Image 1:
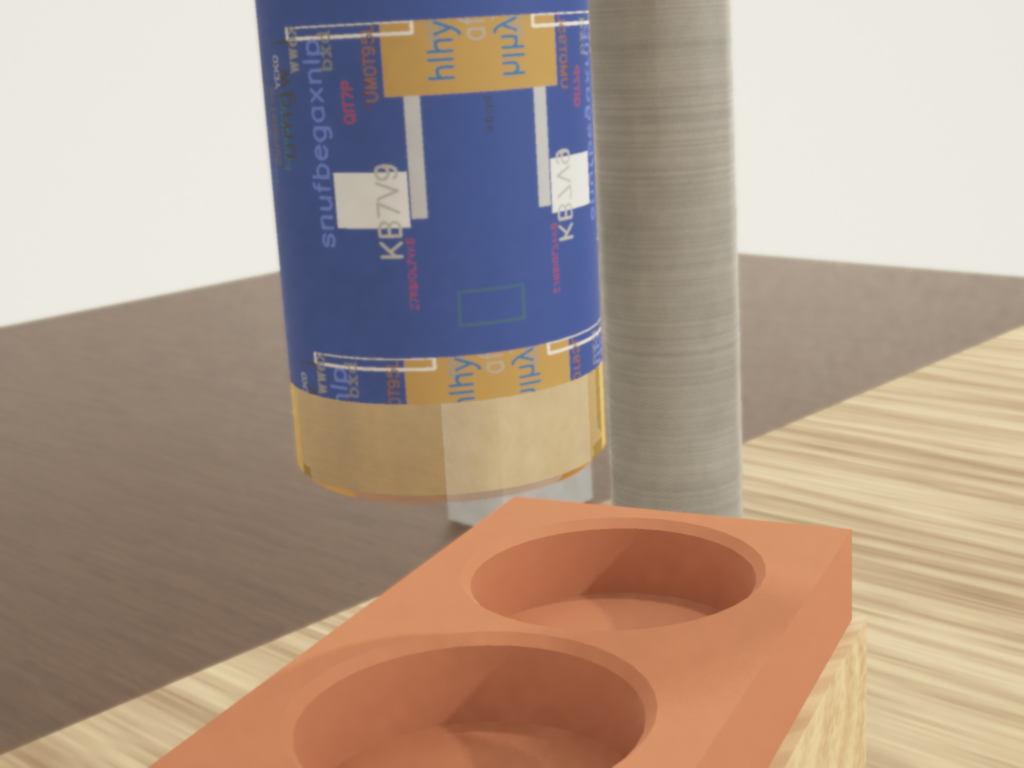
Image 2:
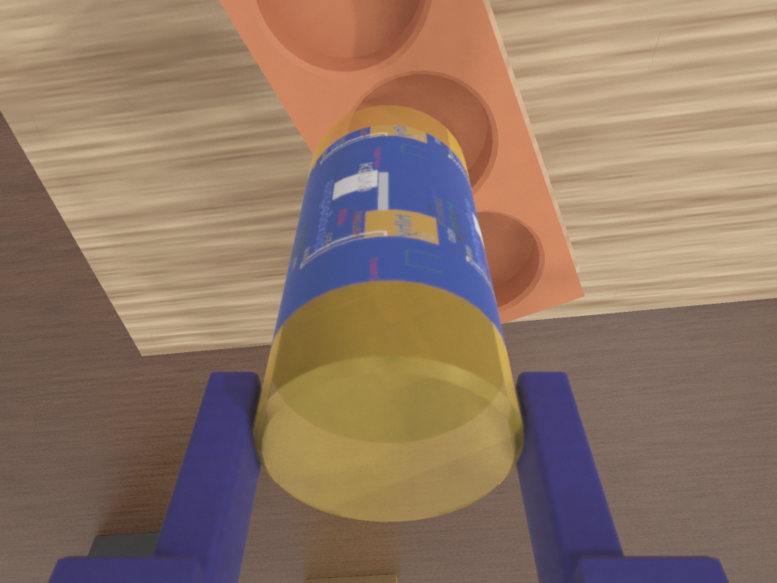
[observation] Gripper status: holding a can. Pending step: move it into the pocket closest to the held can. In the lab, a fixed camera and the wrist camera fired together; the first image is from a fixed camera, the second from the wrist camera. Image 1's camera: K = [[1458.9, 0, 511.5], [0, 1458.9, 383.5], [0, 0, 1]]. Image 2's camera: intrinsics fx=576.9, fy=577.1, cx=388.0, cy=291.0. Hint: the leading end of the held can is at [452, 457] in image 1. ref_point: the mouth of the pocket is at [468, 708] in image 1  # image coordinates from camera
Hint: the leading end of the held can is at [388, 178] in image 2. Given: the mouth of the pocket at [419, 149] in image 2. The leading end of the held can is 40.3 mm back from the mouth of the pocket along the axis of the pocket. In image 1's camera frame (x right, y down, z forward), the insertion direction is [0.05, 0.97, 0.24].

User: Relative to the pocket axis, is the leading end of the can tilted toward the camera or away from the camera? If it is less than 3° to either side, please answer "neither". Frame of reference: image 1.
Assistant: neither
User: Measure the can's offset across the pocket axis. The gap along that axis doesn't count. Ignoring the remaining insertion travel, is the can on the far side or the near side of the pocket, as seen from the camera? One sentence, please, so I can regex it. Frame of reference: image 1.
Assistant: It is on the far side.
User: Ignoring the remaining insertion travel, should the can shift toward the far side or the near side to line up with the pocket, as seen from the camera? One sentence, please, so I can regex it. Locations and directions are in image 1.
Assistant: It should shift toward the near side.
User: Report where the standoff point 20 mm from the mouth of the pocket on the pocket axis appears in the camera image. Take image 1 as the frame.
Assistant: [461, 599]
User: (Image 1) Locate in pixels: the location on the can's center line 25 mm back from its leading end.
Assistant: [443, 317]
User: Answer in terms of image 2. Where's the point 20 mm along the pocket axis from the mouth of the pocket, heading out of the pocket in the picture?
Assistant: [421, 173]
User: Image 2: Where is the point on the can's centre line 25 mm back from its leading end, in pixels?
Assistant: [388, 217]
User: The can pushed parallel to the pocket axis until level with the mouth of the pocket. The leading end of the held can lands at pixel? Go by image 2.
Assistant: [388, 128]
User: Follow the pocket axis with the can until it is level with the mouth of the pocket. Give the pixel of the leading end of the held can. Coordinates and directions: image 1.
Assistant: [466, 669]
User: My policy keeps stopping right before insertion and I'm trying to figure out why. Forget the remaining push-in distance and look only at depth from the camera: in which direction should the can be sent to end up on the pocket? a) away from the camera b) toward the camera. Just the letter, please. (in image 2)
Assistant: a
